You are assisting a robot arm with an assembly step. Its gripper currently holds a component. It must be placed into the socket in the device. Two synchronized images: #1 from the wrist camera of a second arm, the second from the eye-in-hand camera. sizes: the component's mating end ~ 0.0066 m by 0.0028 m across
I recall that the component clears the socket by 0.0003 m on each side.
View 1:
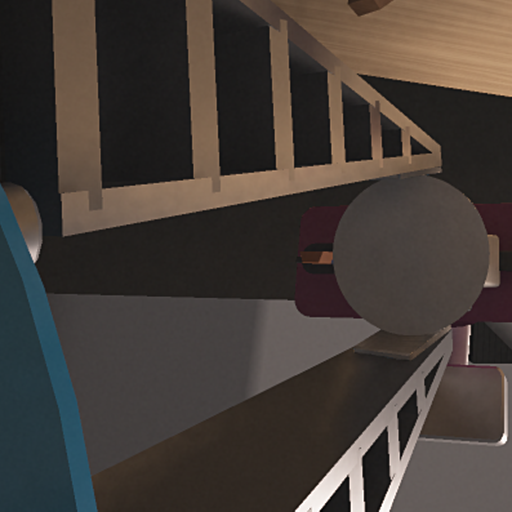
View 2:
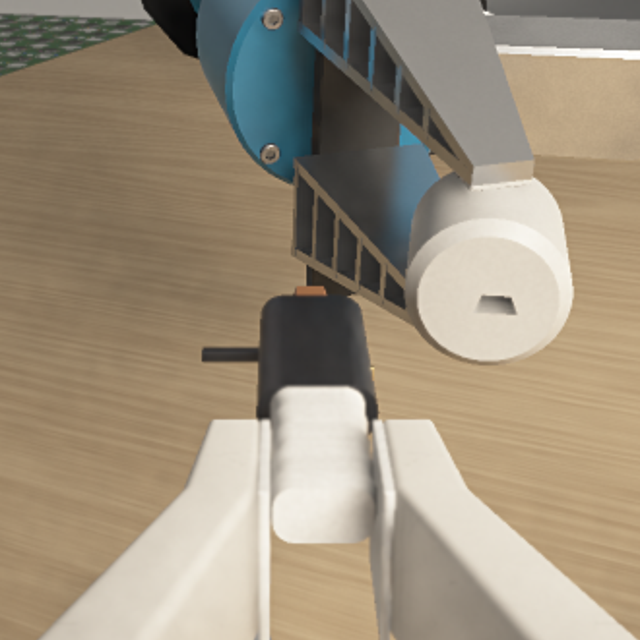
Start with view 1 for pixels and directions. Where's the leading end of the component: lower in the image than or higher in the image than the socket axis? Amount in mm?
5.5 mm lower

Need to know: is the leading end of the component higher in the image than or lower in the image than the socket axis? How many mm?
5.5 mm lower

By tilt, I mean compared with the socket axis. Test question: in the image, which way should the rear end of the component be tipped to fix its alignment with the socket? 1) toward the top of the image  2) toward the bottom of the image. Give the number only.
1

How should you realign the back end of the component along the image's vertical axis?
Tilt it up
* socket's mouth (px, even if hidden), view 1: [430, 238]
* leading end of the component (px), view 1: [310, 257]
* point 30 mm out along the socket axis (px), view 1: [438, 230]
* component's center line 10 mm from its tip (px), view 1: [326, 258]
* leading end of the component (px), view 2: [309, 294]
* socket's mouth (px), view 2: [495, 305]
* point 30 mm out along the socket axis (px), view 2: [498, 398]
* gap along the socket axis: 9.7 mm
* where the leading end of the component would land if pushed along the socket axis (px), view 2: [316, 268]
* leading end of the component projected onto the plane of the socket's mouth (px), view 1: [298, 261]
